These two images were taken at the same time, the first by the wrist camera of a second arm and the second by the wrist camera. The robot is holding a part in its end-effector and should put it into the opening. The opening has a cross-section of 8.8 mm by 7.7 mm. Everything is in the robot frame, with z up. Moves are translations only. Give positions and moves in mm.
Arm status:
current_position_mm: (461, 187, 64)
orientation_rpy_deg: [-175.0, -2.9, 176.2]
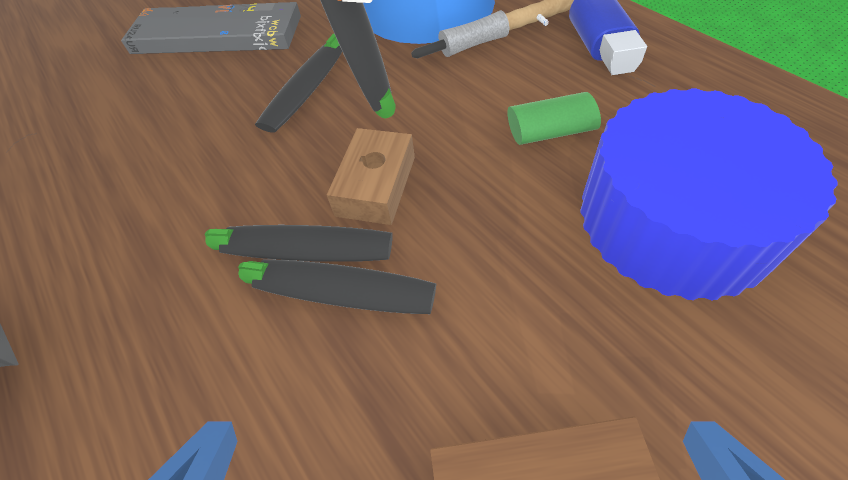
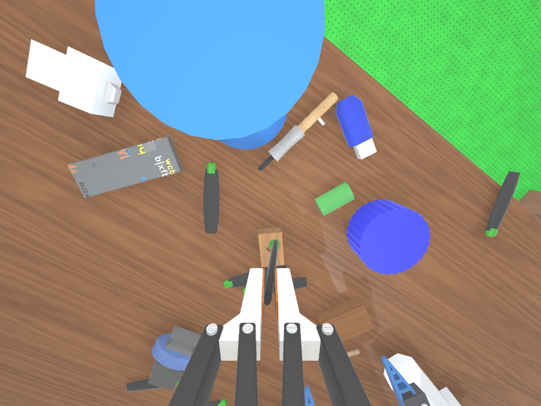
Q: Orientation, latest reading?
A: [-175.0, -2.9, 176.2]
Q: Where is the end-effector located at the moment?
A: (461, 187, 64)
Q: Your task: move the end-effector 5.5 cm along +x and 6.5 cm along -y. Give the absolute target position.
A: (516, 122, 64)
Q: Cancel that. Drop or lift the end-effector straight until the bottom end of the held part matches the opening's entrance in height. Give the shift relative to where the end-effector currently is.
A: (0, 0, -11)
